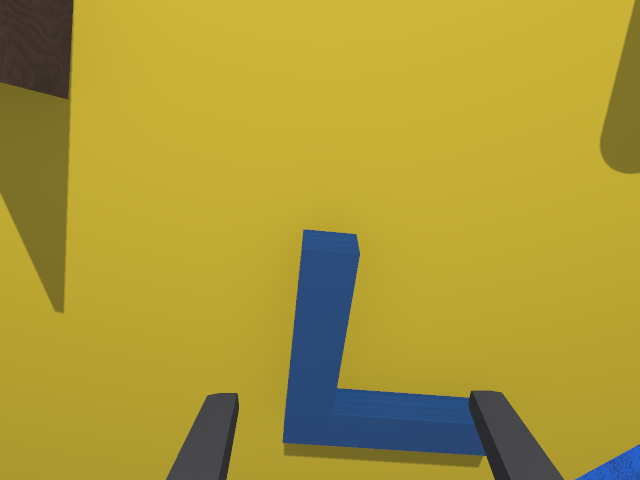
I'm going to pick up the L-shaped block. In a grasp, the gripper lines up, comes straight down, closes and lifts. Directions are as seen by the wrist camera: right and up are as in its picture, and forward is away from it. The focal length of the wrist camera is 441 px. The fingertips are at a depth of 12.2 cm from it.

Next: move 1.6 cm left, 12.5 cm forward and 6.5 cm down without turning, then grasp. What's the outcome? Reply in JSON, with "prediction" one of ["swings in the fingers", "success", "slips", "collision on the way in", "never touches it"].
{"prediction": "collision on the way in"}

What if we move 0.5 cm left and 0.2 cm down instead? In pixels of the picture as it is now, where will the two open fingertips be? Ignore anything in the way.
[219, 407] and [450, 405]

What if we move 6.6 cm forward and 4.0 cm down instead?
[267, 436] and [417, 435]

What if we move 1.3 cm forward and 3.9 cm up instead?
[246, 255] and [455, 254]

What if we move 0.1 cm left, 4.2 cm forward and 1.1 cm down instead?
[255, 389] and [427, 387]

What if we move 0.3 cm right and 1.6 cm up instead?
[249, 340] and [480, 337]
